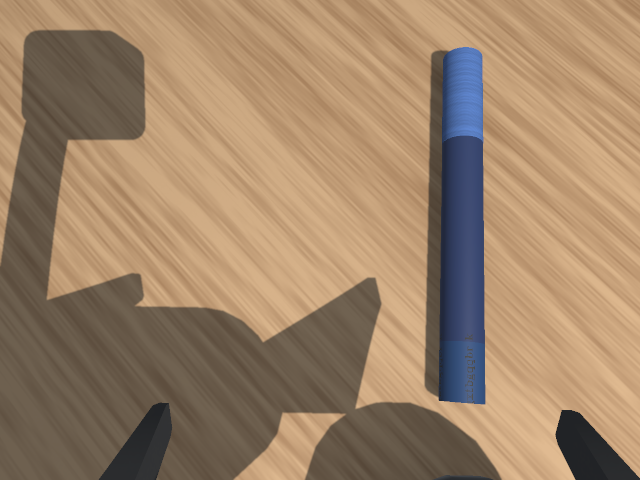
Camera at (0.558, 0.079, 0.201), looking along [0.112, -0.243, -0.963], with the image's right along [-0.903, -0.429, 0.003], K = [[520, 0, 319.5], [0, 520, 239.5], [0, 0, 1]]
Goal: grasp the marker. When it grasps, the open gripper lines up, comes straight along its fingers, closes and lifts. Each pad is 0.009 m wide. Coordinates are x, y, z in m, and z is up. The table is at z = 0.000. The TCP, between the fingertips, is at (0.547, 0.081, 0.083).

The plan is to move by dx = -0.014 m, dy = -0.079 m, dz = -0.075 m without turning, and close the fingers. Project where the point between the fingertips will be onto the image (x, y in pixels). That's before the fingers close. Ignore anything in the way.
(463, 226)

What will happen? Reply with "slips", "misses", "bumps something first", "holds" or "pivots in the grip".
holds
